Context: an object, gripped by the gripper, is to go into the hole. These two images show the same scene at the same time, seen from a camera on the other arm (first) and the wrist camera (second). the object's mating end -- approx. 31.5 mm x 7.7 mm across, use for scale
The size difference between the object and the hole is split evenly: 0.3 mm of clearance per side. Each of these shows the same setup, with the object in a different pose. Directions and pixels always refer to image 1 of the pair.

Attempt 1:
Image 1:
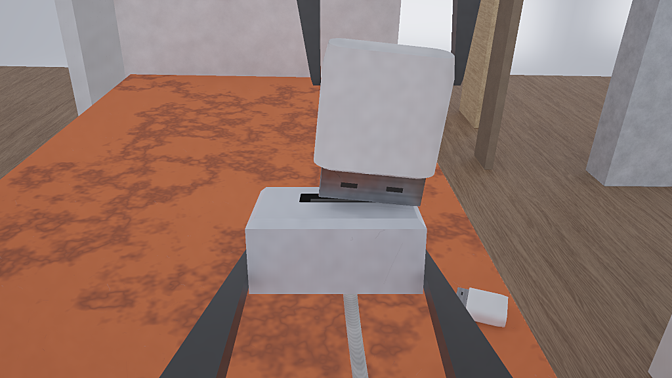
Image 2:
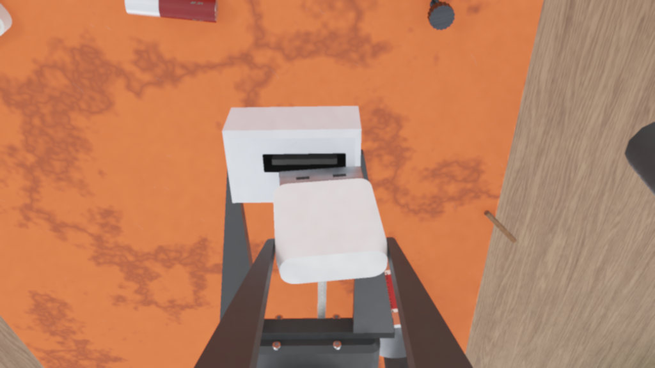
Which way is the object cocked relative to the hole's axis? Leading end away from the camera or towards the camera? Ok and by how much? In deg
Away, 8°
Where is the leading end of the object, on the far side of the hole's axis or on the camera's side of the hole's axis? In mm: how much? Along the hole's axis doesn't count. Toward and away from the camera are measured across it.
Camera's side, 4.4 mm
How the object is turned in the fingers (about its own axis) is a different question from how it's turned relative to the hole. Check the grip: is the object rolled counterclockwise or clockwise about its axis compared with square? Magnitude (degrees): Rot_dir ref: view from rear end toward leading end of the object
0°
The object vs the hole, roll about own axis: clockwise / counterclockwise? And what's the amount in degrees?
0°
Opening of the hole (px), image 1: (349, 197)
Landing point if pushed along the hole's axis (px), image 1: (368, 203)
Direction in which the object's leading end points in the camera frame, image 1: [-0.10, 0.89, 0.45]

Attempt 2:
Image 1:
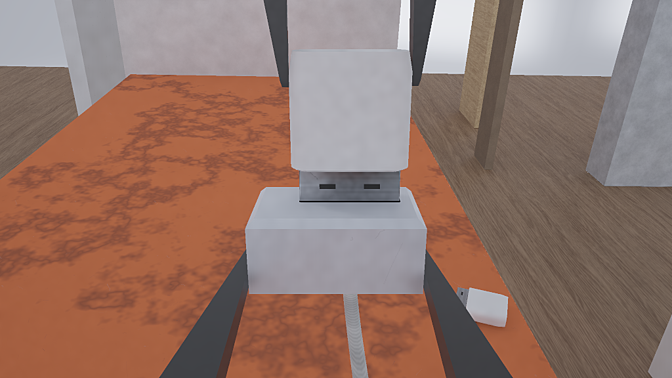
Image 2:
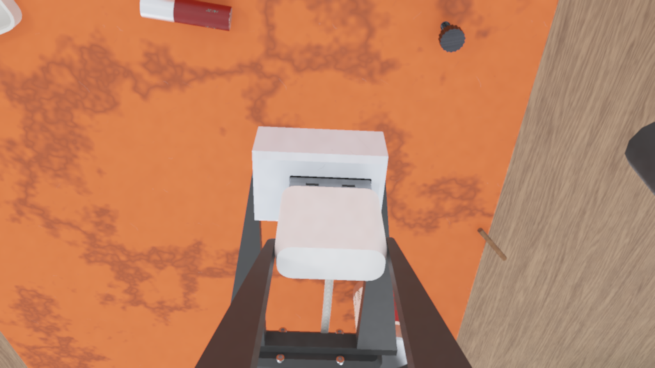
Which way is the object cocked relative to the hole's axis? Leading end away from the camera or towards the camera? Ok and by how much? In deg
0°
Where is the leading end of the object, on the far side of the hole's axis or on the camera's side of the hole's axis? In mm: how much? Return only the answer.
Camera's side, 0.3 mm
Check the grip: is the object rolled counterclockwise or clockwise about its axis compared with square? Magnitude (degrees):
Clockwise, 4°
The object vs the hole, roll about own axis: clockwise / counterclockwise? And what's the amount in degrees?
0°
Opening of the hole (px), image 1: (349, 197)
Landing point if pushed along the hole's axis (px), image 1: (349, 198)
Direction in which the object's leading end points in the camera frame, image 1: [0.00, 0.95, 0.32]

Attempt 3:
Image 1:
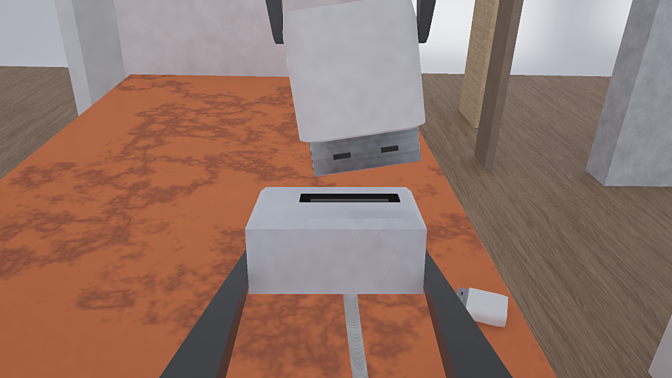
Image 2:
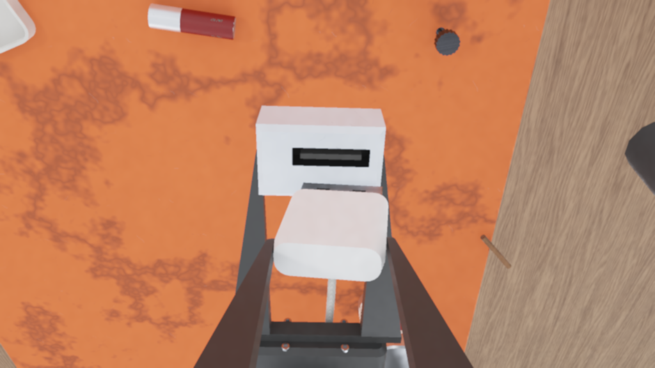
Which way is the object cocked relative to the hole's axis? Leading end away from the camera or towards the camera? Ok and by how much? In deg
0°
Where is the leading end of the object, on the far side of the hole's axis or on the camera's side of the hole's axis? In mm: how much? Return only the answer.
Camera's side, 8.6 mm
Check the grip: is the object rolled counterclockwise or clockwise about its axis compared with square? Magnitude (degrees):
0°
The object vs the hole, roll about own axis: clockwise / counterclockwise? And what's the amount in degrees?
Counterclockwise, 3°
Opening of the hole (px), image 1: (349, 197)
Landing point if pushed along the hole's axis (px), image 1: (365, 207)
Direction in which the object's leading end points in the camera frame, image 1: [0.14, 0.94, 0.31]
